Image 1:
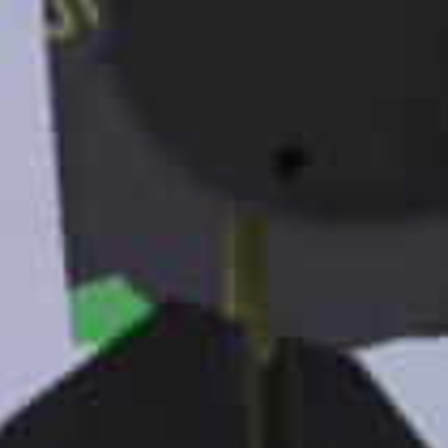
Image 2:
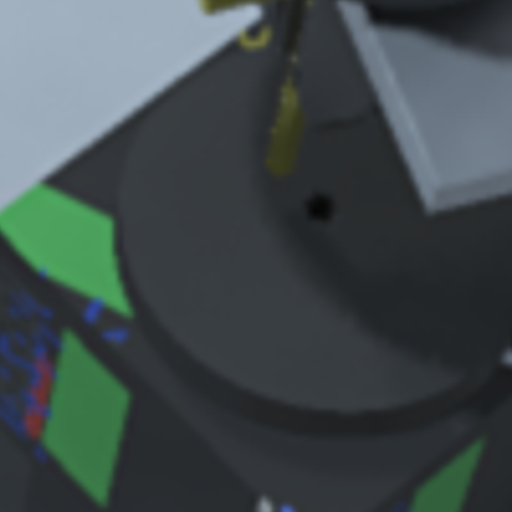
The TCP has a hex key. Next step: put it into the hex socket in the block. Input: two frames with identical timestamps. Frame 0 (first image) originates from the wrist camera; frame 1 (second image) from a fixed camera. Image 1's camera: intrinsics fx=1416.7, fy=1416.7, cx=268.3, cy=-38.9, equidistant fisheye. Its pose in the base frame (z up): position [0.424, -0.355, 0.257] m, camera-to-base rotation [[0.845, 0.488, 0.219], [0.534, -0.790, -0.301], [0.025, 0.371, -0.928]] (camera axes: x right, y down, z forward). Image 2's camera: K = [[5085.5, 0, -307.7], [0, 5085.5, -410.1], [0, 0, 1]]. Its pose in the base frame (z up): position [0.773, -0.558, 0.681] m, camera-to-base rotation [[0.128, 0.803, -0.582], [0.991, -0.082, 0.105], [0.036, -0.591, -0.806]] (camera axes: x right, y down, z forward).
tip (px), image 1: (244, 218)
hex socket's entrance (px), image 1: (292, 163)
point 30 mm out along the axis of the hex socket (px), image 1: (305, 323)
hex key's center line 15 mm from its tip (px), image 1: (245, 298)
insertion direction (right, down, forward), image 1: [-0.03, -0.37, 0.93]
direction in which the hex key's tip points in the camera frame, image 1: [-0.03, -0.37, 0.93]
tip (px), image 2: (279, 164)
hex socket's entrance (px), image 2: (321, 205)
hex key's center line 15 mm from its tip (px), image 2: (295, 103)
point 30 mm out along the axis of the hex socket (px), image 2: (354, 84)
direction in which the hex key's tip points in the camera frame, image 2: [-0.04, 0.59, 0.81]
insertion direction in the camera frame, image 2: [-0.04, 0.59, 0.81]
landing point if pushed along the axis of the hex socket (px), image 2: (273, 189)
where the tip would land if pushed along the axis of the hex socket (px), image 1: (243, 188)
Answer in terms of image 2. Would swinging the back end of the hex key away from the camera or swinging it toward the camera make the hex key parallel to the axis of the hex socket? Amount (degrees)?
0°
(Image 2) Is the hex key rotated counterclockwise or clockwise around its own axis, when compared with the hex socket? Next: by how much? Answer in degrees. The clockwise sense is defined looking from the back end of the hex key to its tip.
Unclear from this view: probably between 45° clockwise and 12° clockwise. I'd look again from closer, or from another side.
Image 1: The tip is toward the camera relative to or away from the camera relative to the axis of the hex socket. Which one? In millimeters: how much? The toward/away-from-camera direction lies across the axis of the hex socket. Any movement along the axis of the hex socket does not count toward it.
away, 3 mm
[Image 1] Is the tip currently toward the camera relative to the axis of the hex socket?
no
